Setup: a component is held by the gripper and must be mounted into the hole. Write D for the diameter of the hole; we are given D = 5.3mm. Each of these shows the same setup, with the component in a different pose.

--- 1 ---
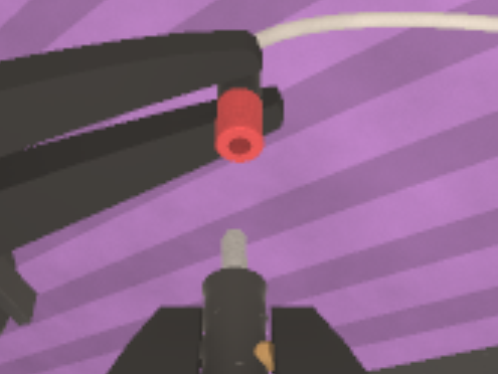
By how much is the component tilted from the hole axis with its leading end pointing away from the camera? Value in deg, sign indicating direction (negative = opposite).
0

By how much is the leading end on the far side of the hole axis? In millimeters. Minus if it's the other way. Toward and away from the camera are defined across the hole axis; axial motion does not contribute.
-2.6

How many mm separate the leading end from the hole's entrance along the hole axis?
29.5 mm

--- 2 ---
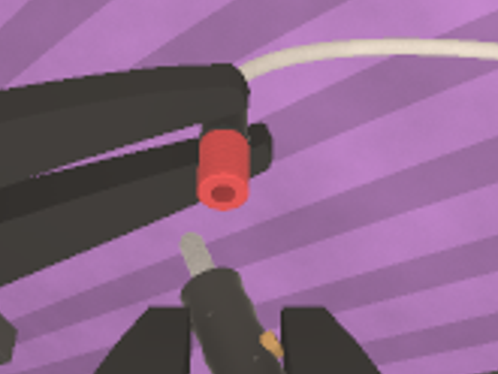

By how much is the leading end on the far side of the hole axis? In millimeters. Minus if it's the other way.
0.6

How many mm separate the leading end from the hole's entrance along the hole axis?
12.1 mm

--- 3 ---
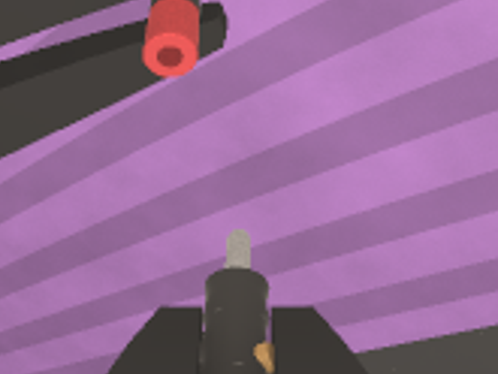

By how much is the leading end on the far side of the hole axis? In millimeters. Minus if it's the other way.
25.9

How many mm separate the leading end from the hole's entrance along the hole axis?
23.8 mm

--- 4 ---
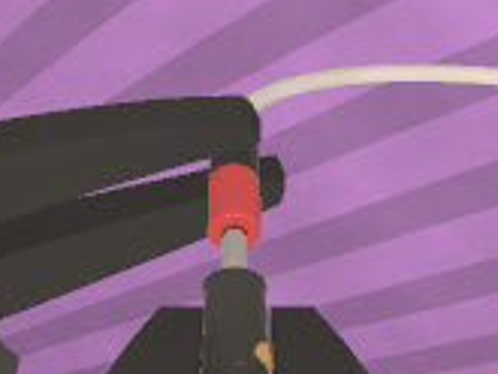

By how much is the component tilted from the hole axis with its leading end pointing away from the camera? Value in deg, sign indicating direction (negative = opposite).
0

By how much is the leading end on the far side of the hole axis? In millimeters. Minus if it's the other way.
0.0

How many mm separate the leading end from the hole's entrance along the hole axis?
0.2 mm

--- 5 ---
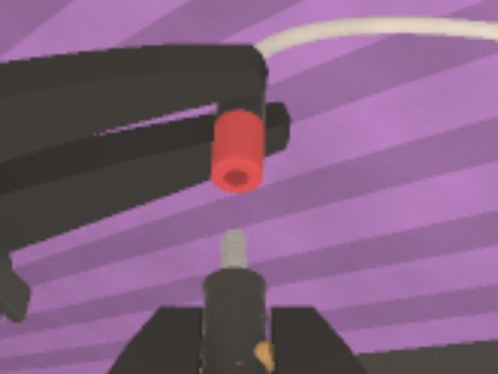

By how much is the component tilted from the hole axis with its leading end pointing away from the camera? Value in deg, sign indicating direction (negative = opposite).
5

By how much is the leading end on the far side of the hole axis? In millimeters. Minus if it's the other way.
2.9

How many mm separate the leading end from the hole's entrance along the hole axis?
12.5 mm

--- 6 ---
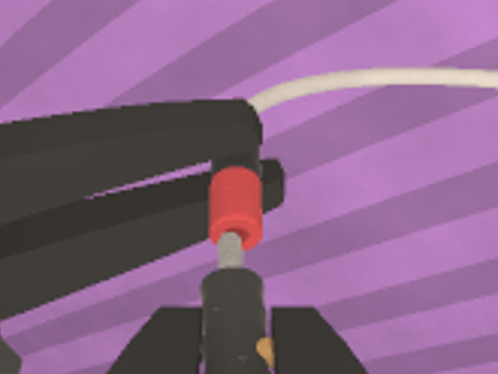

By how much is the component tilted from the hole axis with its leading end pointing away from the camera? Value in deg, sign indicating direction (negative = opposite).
3

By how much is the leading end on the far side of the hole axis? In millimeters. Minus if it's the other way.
-0.8

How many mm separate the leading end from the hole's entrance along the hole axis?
1.3 mm

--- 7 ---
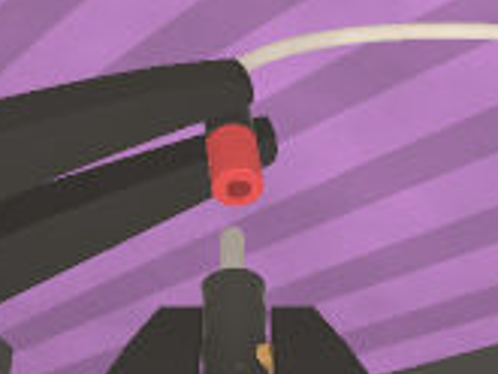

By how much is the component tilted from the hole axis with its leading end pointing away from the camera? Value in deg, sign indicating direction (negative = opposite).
-2

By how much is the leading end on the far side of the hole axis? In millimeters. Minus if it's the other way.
1.5

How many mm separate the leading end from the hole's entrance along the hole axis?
10.2 mm

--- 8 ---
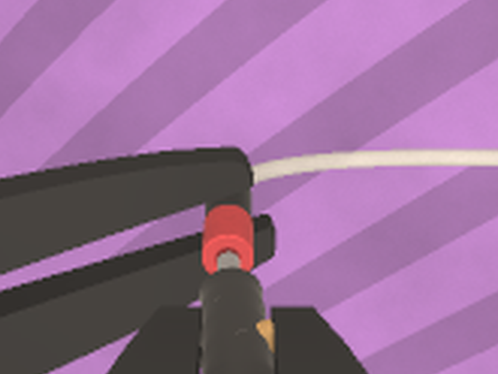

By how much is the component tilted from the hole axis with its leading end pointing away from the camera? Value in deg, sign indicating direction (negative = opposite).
0

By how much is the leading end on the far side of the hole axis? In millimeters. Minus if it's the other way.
0.1

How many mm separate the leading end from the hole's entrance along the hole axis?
0.2 mm
